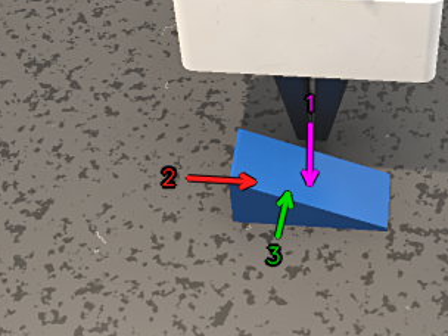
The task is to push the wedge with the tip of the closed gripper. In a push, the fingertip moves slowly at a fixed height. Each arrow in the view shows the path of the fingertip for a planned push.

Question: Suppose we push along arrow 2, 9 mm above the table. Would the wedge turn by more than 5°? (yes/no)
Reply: no
